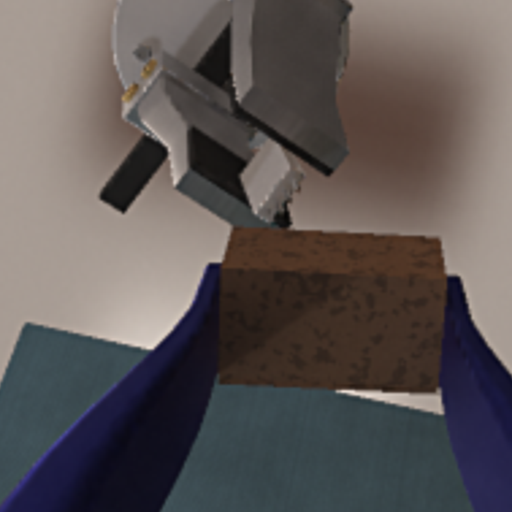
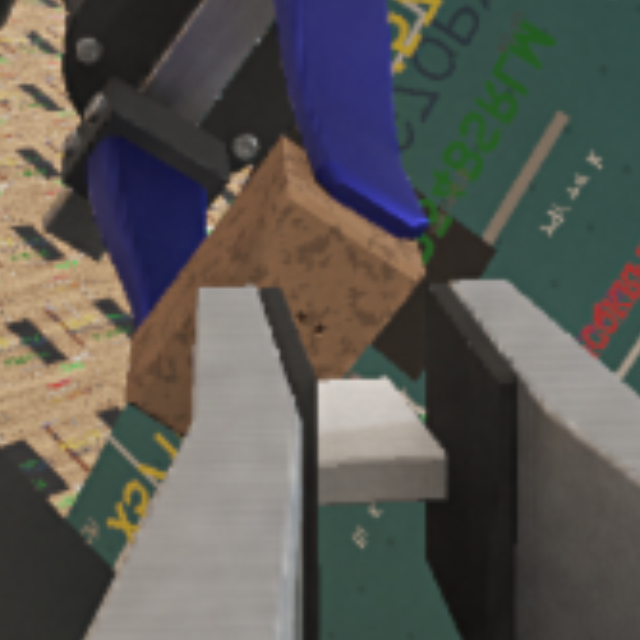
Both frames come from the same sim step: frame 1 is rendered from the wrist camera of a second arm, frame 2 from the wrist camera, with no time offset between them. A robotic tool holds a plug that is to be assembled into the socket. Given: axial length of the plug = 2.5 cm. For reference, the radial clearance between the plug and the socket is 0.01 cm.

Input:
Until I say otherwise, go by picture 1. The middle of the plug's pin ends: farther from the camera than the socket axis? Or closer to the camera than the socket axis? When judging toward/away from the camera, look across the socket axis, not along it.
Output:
Closer
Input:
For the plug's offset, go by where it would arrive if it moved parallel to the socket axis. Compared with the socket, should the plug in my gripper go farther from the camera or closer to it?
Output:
It should go farther from the camera.
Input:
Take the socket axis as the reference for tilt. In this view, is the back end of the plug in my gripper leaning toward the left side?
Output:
Yes
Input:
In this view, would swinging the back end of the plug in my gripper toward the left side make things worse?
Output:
Yes
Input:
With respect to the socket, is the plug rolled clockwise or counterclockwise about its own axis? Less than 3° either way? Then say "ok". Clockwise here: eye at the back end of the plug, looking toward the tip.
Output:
Counterclockwise
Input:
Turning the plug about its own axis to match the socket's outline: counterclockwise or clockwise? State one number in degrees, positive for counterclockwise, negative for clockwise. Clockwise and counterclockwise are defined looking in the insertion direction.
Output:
-35
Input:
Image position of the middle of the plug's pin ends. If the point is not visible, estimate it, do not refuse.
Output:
[285, 207]
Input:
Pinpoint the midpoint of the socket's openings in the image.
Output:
[306, 279]
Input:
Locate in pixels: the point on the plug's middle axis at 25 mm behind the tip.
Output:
[263, 158]
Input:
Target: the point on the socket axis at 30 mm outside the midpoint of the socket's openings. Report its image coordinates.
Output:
[314, 208]
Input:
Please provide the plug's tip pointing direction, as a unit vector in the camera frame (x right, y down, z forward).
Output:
[0.24, 0.27, -0.93]
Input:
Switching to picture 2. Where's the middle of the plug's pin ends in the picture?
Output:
[313, 378]
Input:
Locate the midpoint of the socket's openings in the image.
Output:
[291, 312]
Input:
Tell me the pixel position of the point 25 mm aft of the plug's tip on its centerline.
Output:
[374, 480]
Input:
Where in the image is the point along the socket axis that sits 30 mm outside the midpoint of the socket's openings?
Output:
[305, 464]
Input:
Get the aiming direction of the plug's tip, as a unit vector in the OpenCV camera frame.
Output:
[-0.06, -0.06, 1.00]
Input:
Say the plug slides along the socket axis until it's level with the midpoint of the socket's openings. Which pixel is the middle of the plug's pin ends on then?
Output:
[300, 267]
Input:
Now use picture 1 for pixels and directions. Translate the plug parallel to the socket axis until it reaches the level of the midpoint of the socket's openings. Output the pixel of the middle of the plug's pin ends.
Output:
[275, 264]
